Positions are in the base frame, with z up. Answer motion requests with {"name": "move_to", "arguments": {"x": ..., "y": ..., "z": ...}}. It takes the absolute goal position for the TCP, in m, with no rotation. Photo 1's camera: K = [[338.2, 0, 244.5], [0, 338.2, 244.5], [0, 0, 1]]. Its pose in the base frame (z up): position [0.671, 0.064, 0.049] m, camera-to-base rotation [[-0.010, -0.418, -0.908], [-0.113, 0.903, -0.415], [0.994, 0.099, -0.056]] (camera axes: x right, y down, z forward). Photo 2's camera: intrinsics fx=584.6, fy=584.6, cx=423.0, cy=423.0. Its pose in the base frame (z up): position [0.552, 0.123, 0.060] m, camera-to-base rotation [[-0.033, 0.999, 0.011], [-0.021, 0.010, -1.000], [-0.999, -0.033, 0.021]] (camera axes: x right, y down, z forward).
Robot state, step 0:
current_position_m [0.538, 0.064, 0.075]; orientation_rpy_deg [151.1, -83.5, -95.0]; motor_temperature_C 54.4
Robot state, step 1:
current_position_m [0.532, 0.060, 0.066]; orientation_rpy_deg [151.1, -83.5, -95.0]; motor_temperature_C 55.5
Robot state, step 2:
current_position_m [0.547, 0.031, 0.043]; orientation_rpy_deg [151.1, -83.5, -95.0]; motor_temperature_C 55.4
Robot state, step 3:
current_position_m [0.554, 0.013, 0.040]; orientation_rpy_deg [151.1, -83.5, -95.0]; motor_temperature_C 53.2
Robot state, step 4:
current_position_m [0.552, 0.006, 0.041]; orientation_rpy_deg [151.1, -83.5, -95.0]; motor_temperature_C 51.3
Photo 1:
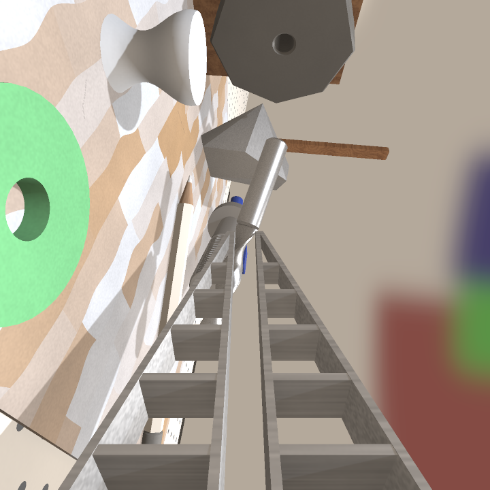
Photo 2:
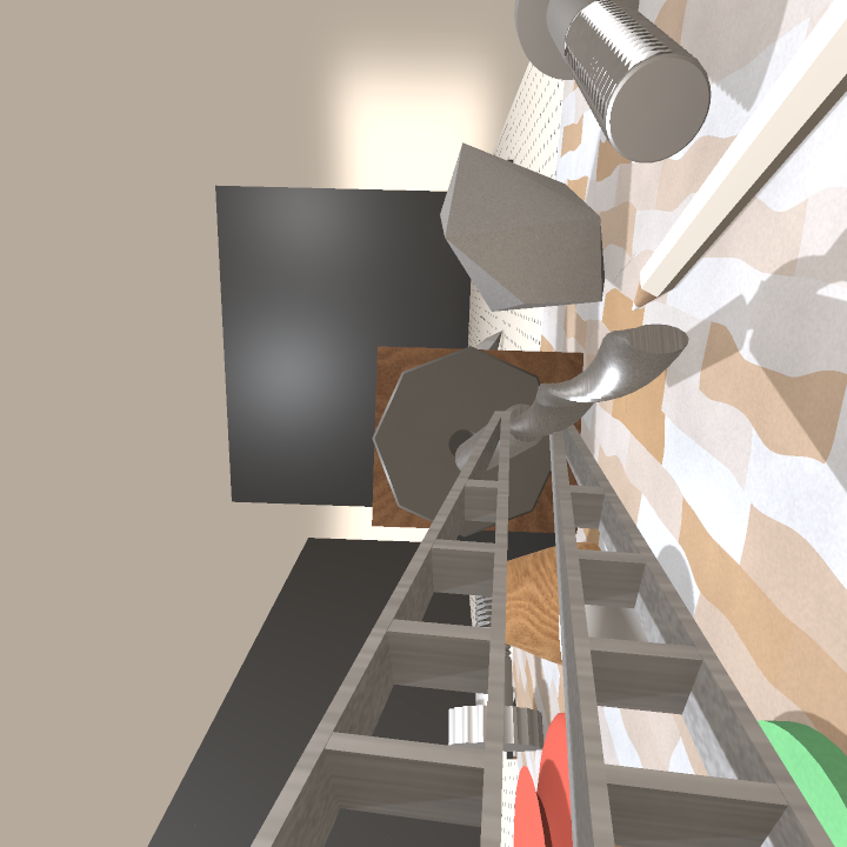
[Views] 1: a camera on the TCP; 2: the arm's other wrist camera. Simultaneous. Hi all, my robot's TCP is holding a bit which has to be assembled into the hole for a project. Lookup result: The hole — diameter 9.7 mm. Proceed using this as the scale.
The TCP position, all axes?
[0.552, 0.006, 0.041]

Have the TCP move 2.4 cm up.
{"name": "move_to", "arguments": {"x": 0.552, "y": 0.006, "z": 0.065}}

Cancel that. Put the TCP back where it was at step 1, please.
{"name": "move_to", "arguments": {"x": 0.532, "y": 0.060, "z": 0.066}}

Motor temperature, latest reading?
51.3 C

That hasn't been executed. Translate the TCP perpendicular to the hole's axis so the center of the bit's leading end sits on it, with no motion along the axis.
{"name": "move_to", "arguments": {"x": 0.551, "y": 0.006, "z": 0.040}}
